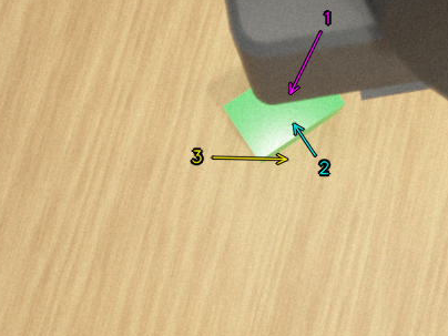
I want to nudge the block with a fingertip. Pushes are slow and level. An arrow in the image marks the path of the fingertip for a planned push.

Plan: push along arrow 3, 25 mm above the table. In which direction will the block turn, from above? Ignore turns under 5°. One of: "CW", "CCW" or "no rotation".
CCW
